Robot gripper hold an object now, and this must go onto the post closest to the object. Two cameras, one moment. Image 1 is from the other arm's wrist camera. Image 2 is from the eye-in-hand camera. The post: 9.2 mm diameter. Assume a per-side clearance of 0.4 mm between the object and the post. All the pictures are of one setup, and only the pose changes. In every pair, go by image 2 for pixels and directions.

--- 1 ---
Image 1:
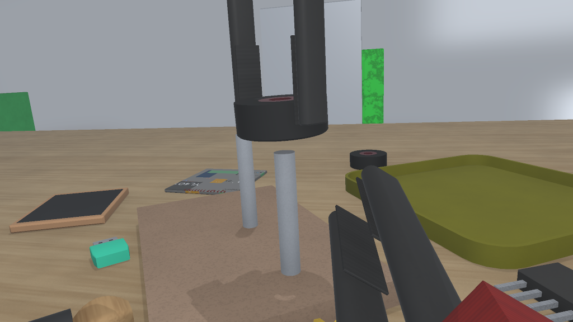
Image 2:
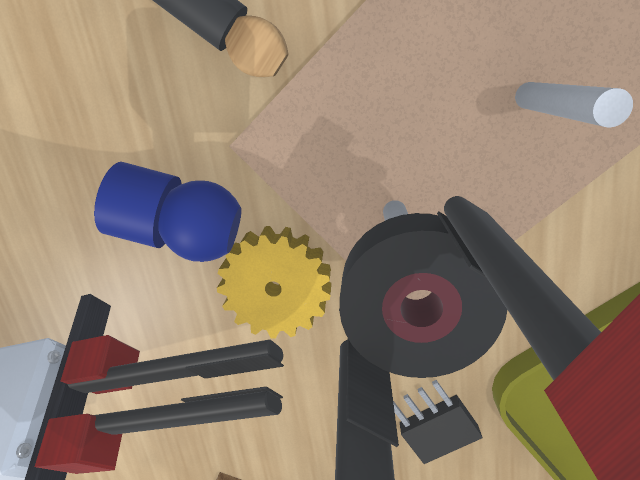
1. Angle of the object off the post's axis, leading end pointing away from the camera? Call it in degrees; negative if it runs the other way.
0.9
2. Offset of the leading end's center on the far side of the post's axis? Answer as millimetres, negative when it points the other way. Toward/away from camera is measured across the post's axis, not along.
0
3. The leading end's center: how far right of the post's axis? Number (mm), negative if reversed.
0
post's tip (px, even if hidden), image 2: [412, 269]
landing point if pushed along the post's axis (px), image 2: [411, 269]

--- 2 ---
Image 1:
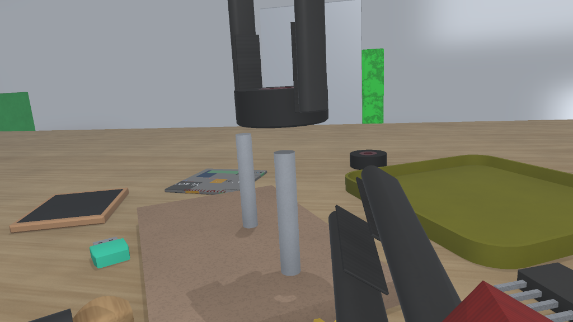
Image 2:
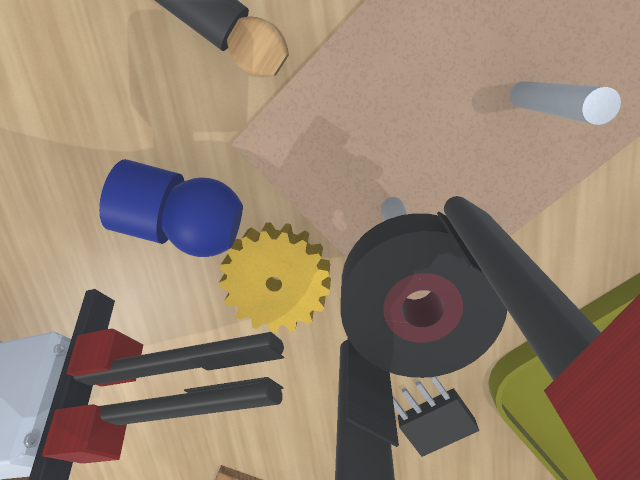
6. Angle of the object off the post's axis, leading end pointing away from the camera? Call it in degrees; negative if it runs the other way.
0.0
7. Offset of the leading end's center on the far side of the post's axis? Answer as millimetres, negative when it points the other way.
0
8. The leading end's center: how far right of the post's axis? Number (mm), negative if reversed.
0
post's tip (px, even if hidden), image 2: [409, 263]
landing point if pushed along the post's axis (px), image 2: [409, 263]
